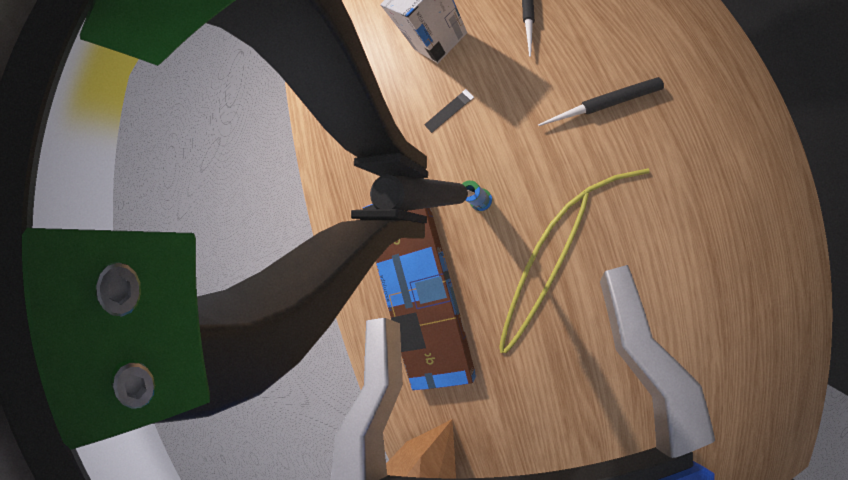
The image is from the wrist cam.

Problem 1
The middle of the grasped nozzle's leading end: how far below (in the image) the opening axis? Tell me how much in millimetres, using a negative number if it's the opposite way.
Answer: 2.1
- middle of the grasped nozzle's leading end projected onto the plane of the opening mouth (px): [474, 193]
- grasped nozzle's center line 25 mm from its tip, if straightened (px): [465, 186]
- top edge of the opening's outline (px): [469, 184]
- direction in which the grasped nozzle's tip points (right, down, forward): [0.36, -0.14, 0.92]
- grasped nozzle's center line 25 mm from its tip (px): [465, 193]
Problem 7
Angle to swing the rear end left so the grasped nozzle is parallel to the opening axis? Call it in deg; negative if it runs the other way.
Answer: -0.9
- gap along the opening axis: 0.3 mm
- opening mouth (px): [469, 190]
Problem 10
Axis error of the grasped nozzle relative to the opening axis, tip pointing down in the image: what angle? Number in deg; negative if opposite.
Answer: -8.8
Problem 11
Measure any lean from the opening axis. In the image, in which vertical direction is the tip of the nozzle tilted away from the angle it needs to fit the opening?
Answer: Up
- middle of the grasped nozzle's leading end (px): [474, 193]
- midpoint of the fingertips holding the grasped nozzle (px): [407, 197]
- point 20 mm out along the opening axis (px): [462, 185]
